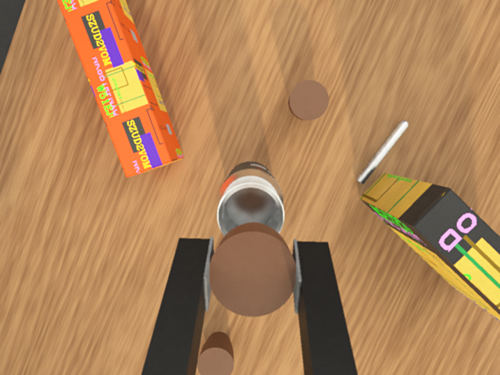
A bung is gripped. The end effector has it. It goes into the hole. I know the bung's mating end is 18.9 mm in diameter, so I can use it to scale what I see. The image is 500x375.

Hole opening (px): (250, 216)
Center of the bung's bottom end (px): (253, 246)
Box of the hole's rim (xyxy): [221, 187, 279, 244]
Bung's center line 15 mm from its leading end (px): (252, 262)
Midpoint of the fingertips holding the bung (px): (253, 253)
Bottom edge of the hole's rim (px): (250, 244)
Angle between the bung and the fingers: 24°
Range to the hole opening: 13.5 cm
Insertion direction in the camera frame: [0.00, -0.11, 0.99]
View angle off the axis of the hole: 11°
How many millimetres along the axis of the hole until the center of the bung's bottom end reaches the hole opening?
Can't tell exactly when looking along the axis: probably 8 to 23 mm. A look from the side would settle it.
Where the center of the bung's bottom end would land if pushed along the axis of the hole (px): (252, 231)
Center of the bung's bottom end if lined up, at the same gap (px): (250, 228)
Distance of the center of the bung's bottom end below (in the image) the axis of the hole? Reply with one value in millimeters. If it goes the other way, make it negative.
+5
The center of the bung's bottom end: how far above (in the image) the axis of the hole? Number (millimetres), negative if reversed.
-5
